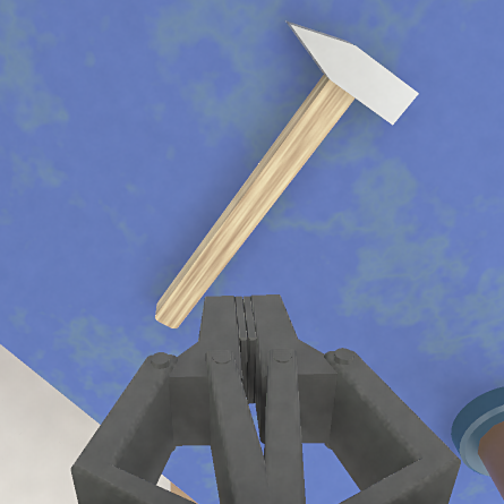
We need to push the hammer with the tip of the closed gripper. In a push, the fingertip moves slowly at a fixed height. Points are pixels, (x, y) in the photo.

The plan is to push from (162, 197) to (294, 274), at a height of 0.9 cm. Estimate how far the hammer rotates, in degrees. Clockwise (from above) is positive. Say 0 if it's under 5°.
-34
